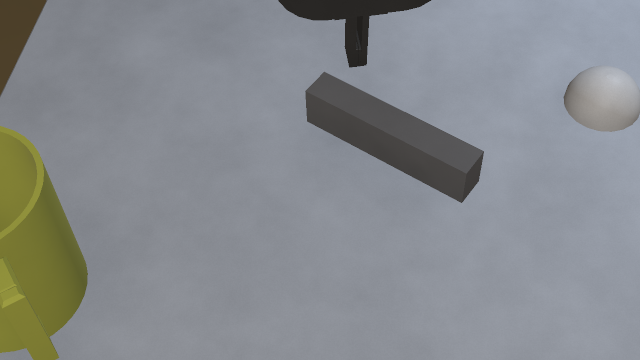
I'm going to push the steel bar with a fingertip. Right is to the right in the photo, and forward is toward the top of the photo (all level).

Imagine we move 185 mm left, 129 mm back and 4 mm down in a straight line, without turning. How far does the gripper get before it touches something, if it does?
About 21 mm
